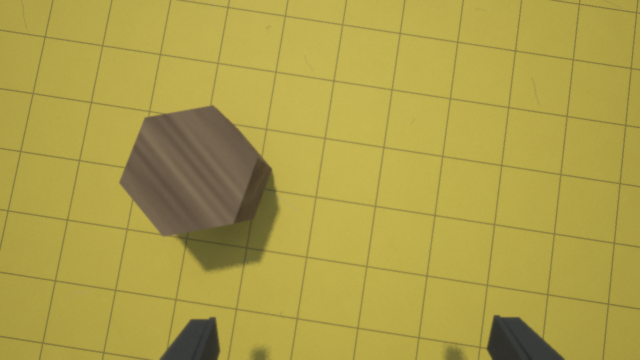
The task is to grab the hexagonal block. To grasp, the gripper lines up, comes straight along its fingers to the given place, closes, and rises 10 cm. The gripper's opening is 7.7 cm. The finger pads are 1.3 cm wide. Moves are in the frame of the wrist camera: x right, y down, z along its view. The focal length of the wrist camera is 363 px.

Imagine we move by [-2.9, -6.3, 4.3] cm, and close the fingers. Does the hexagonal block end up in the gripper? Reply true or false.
false

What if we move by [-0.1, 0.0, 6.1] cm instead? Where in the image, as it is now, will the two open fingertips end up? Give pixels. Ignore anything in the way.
[253, 276] and [424, 275]

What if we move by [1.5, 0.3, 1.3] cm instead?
[275, 326] and [514, 324]

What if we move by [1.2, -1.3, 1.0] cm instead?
[265, 279] and [510, 277]

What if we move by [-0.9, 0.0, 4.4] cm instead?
[227, 287] and [417, 286]
